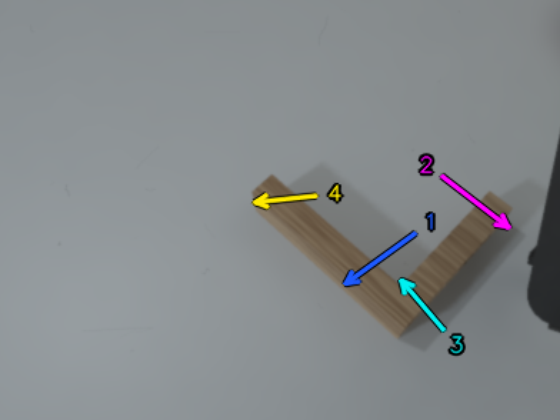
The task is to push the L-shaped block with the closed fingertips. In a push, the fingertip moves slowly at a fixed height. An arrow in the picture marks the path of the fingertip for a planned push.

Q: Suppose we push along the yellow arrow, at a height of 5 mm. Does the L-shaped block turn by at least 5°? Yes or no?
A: Yes
